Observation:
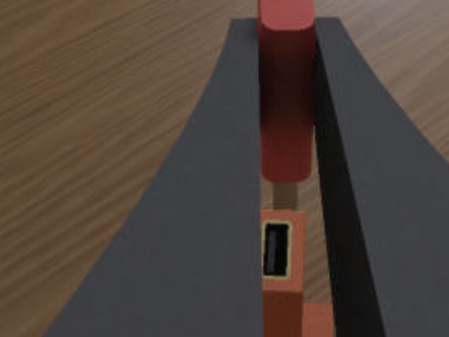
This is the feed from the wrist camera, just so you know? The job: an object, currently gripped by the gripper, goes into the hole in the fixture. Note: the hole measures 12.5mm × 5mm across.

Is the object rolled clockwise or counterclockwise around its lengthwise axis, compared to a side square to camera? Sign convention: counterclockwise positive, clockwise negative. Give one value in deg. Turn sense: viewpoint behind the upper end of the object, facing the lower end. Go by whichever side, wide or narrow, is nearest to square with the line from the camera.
3

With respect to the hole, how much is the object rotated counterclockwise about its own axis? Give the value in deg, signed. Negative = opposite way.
4

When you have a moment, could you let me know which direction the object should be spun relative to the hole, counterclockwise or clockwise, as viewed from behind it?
Clockwise

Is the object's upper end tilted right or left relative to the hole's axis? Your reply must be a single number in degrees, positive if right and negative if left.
0

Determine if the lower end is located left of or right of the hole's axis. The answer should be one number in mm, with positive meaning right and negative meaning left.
1.5

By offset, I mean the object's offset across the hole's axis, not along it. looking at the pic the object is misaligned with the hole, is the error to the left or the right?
to the right

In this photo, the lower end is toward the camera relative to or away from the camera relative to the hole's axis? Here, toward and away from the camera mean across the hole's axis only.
Toward

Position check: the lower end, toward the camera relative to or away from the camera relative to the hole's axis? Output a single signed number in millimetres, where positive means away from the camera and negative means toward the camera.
-2.8

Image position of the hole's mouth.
x=275, y=249

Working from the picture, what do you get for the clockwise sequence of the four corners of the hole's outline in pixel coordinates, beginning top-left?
x=265, y=222, x=288, y=223, x=286, y=276, x=262, y=275

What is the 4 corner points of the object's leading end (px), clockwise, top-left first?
x=271, y=157, x=294, y=157, x=297, y=210, x=273, y=211

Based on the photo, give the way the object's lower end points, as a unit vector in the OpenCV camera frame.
[0.01, 0.74, 0.68]

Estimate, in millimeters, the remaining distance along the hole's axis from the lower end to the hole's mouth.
27.4 mm

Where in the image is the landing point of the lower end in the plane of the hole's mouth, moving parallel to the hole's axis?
x=283, y=261
